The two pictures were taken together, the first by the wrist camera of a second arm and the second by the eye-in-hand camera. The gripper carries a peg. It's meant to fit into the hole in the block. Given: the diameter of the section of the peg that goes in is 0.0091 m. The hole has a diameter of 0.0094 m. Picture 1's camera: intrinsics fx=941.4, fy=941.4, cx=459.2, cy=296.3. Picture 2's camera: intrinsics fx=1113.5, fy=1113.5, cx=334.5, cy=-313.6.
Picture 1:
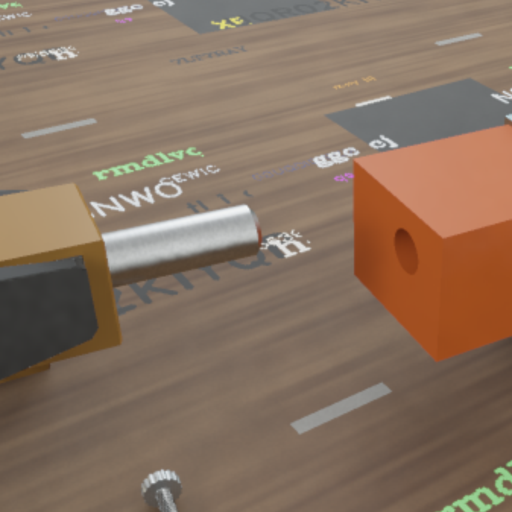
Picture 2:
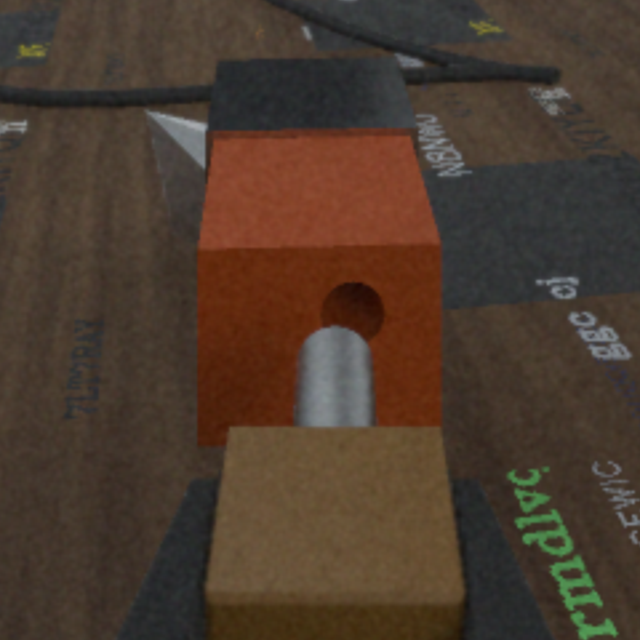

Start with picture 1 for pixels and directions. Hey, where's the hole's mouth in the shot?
(406, 251)
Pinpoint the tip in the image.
(255, 228)
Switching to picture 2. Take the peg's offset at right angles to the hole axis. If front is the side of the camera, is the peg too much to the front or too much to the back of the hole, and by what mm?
Too much to the front, 11.1 mm.
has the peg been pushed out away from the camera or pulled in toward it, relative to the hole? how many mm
pulled in toward the camera, 11.1 mm
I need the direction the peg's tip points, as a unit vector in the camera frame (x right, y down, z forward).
[0.00, 0.00, 1.00]
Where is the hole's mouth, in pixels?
(352, 314)
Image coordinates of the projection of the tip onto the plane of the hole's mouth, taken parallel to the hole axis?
(325, 240)
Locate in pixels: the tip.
(335, 360)
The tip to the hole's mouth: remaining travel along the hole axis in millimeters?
28.7 mm
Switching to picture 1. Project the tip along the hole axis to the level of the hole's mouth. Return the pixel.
(396, 193)
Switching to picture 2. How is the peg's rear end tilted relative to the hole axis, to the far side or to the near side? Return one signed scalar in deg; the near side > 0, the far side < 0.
0
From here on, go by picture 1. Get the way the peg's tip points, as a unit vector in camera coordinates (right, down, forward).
[0.87, -0.24, 0.43]
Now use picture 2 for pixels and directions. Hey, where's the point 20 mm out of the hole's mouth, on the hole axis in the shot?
(363, 402)
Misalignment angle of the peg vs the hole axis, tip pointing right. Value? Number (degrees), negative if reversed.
+3
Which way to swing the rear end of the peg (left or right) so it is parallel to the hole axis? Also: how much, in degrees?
Right, 3 degrees
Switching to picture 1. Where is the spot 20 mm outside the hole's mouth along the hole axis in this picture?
(312, 278)
